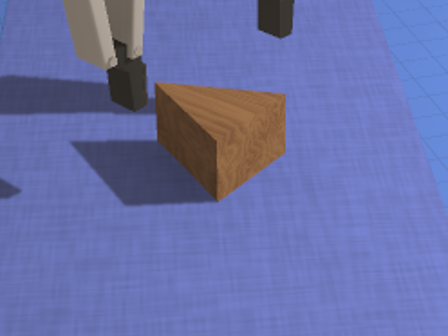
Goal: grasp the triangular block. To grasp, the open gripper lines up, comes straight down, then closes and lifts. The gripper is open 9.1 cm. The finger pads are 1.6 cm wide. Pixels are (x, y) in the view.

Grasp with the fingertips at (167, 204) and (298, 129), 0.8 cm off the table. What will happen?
It's held firmly, and lifts cleanly.
